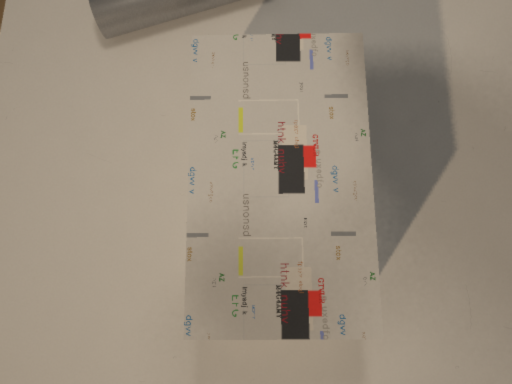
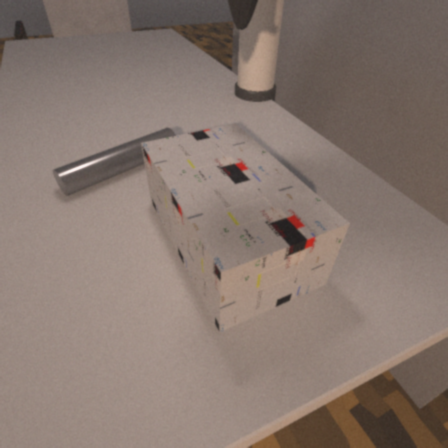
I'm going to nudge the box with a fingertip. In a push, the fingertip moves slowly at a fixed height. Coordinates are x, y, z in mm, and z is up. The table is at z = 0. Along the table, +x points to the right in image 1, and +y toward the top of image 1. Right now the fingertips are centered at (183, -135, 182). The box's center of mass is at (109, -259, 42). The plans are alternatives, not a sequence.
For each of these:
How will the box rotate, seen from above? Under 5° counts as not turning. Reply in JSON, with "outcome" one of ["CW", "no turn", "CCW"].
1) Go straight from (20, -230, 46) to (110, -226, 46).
{"outcome": "CW"}
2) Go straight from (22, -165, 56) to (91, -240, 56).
{"outcome": "CW"}
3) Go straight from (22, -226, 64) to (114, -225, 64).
{"outcome": "CW"}
